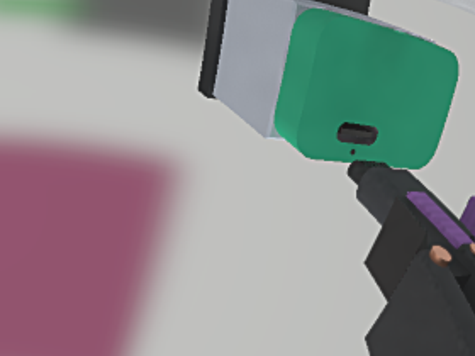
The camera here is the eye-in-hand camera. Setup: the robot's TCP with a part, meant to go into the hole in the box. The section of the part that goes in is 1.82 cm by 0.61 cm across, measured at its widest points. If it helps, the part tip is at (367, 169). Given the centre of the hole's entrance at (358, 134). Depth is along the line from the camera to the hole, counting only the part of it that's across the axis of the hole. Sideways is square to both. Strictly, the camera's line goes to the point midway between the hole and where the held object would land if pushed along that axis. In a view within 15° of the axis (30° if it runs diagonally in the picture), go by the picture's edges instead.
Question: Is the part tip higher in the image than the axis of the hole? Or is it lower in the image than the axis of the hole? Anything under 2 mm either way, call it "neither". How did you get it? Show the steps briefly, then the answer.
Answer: Tip at (367, 169), hole at (358, 134)
Gap along the axis ≈ 8.5 mm
Pushed straight in, it lands at (352, 157)
Its miss has a component of 21.9 px toward the bottom of the picture
Scale that way ≈ 3.06 px/mm
Offset = 21.9 / 3.06 = 7.2 mm
So: lower

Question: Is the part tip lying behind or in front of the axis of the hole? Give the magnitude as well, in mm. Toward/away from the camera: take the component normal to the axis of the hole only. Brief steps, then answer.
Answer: Tip at (367, 169), hole at (358, 134)
Gap along the axis ≈ 8.5 mm
Pushed straight in, it lands at (352, 157)
Its miss has a component of 7.1 px away from the viewer
Scale that way ≈ 2.08 px/mm
Offset = 7.1 / 2.08 = 3.4 mm
So: behind, 3.4 mm

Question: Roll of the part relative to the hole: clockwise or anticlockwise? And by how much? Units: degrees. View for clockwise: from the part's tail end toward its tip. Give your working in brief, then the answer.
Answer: Across its tip, its midline runs from (363, 177) to (370, 160)
Matched to the hole, that would run from (363, 177) to (370, 160)
So it's rolled about 0°
So: 0°

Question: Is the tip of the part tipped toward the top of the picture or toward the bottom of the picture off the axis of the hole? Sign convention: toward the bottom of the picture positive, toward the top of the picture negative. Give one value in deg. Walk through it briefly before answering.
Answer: Tip at (367, 169)
10 mm back along its center line: (385, 187)
If it were straight, that would be at (386, 185)
The difference has a component of 1.8 px toward the bottom of the picture
At about 3.32 px/mm, that's 1.8 / 3.32 = 0.5 mm
Its tail end leans asin(0.5 / 10) = 3° that way, so its tip points toward the top of the picture
So: -3

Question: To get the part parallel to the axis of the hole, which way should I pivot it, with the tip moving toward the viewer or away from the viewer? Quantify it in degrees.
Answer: away, 2°

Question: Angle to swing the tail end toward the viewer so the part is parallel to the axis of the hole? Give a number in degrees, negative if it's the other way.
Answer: +2
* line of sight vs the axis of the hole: 46°
